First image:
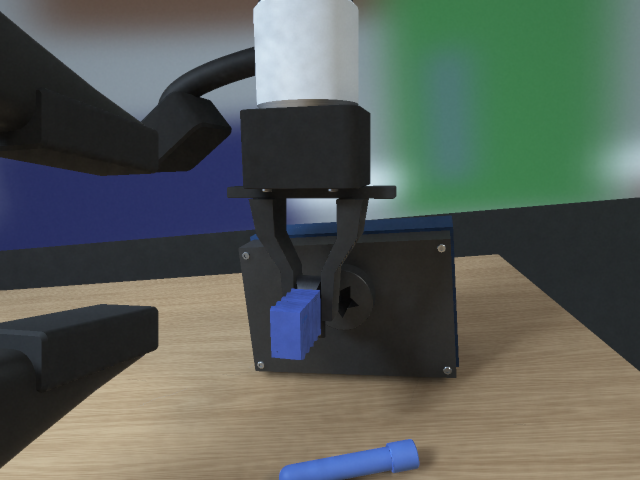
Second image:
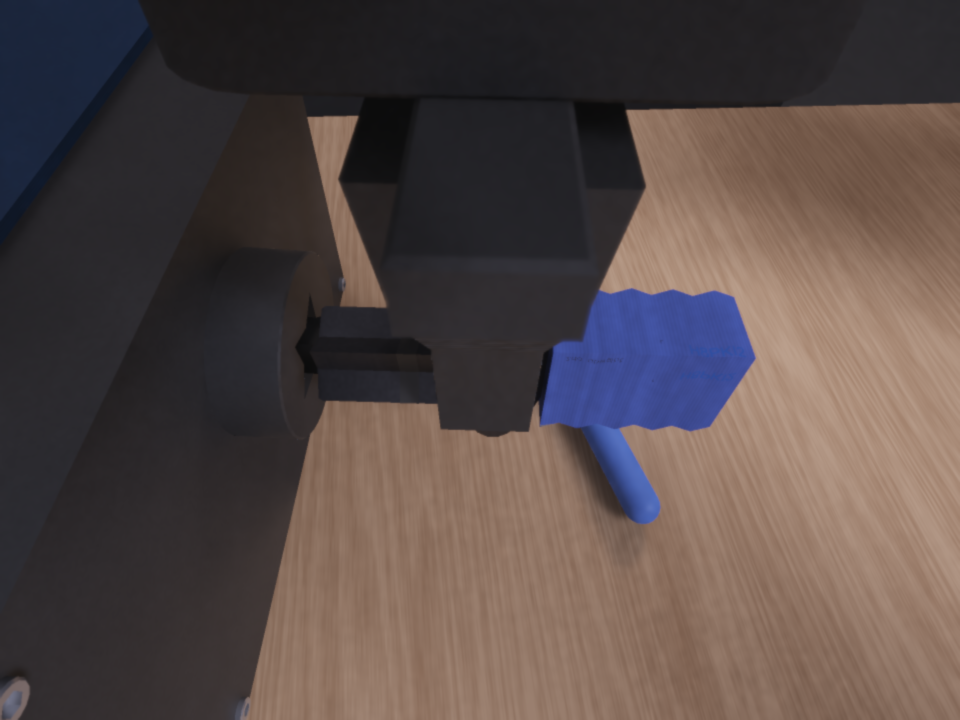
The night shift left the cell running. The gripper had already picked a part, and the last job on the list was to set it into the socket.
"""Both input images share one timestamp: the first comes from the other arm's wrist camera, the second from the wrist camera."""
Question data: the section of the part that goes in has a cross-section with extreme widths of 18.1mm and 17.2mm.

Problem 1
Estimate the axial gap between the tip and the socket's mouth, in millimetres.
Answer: 6 mm
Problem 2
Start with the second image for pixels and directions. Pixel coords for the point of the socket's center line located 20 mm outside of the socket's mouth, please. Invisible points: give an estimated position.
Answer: (404,351)
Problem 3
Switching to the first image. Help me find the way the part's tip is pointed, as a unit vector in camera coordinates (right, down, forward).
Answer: [0.25, -0.17, 0.95]
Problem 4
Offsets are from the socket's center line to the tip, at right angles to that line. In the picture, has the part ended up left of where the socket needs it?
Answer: Yes
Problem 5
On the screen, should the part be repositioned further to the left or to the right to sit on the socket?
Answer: It should be repositioned further to the right.
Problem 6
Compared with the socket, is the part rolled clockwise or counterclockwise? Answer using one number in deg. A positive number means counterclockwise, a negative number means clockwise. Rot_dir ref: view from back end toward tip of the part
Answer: -4.2
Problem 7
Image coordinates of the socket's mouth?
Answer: (340,300)
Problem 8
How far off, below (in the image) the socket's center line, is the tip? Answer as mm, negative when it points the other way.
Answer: -8
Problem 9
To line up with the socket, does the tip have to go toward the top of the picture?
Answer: no
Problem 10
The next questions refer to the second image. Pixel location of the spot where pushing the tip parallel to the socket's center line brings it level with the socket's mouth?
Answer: (294,351)
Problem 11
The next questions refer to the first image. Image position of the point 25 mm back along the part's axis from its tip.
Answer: (314,301)
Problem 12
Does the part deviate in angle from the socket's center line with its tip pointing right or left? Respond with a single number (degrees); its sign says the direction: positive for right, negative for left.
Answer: 0.0
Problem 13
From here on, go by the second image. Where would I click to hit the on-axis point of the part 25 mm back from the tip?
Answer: (452,357)
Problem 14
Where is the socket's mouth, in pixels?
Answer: (312,345)
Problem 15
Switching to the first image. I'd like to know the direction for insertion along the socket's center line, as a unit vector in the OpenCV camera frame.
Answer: [0.25, -0.22, 0.94]
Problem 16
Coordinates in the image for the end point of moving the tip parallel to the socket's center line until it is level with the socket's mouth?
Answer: (327,286)
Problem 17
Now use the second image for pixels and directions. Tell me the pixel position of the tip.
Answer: (324,353)
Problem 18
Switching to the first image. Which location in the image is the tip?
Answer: (325,289)
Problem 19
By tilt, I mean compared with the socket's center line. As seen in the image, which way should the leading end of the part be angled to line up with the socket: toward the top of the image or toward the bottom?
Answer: top
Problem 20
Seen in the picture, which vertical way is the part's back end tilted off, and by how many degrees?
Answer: Up, 3.0°
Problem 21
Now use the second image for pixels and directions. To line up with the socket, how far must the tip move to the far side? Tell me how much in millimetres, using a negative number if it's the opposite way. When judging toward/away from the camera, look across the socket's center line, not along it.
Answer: +12
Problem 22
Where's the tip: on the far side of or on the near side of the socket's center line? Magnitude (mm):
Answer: near side, 12 mm
